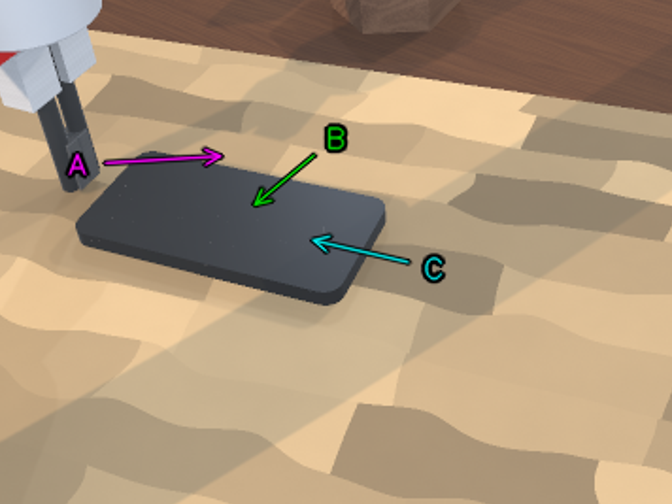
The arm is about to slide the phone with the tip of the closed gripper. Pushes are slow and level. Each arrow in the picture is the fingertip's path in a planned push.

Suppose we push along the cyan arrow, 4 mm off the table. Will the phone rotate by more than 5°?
No
